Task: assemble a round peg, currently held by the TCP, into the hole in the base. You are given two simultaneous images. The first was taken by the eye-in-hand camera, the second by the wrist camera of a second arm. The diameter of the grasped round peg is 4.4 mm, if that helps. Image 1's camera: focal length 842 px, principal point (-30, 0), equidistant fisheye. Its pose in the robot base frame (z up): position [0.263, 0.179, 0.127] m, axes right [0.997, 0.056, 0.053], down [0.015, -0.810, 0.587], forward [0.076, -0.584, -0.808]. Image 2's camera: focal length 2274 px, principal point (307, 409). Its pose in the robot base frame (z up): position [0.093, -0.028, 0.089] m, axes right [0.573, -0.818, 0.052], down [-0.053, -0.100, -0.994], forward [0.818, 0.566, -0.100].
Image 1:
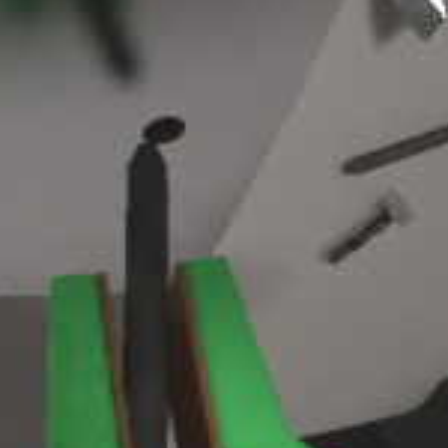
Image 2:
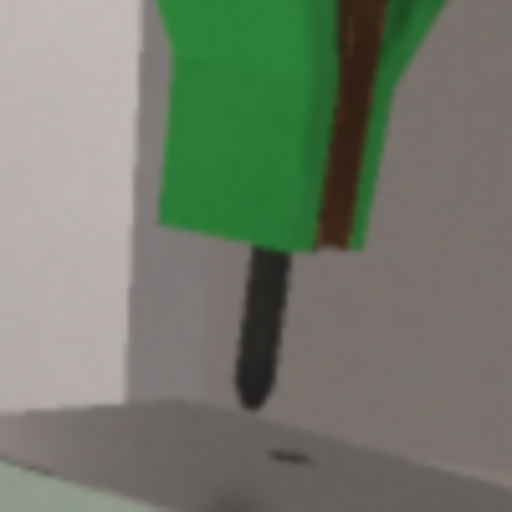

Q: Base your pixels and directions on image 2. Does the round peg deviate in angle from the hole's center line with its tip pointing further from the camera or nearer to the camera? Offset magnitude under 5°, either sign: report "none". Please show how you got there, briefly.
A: If it were straight, the round peg would be seen about 80° from end-on
It's seen about 70° from end-on
Its back end leans 80 - 70 = 10° nearer to the camera, so its tip points further from the camera
So: Further
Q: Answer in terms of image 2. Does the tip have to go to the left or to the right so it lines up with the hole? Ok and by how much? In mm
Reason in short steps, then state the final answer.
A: Tip at (251, 407), hole at (290, 457)
Gap along the axis ≈ 5.0 mm
Pushed straight in, it lands at (244, 452)
Its miss has a component of 46.4 px to the left
Scale that way ≈ 9.26 px/mm
Offset = 46.4 / 9.26 = 5.0 mm
So: Right, 5.0 mm
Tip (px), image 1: (146, 147)
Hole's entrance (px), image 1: (164, 130)
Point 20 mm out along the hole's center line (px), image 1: (199, 280)
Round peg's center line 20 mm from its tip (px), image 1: (146, 318)
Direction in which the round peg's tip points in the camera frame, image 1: [0.11, -0.73, 0.67]
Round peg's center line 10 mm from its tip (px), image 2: (262, 319)
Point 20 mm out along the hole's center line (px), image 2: (318, 275)
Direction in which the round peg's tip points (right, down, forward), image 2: [-0.13, 0.93, 0.34]
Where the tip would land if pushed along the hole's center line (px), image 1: (138, 112)
